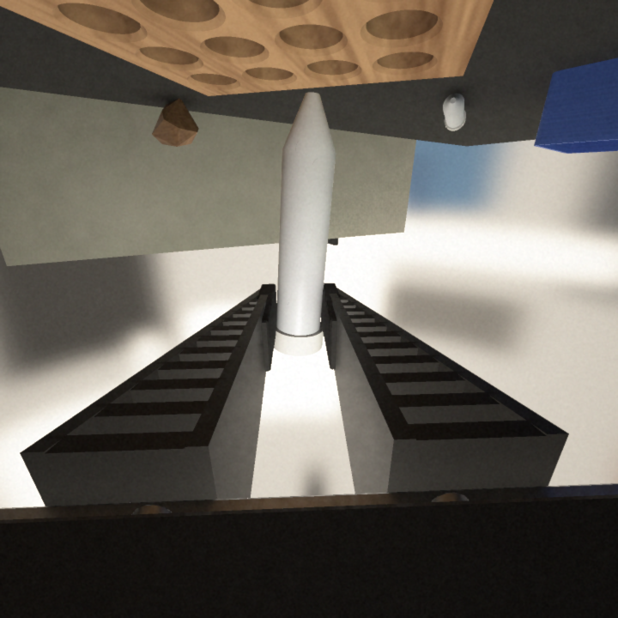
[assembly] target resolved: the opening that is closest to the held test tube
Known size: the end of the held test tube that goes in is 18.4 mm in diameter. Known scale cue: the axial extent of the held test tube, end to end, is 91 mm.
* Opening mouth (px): (311, 42)
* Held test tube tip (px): (312, 94)
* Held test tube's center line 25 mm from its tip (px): (307, 178)
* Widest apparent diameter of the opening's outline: 63 px
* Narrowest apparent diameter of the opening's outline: 28 px
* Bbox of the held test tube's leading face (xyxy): [305, 92, 319, 96]
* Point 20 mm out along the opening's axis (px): (309, 118)
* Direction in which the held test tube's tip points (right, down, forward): [0.07, -0.93, -0.37]
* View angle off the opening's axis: 71 deg
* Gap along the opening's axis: 13.3 mm
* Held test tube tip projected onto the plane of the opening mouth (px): (313, 42)
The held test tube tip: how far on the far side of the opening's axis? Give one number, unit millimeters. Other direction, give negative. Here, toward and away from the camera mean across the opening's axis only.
+0.4
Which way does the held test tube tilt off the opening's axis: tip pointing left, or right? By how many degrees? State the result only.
3 deg right
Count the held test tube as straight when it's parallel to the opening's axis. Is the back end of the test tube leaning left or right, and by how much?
Left, 3°
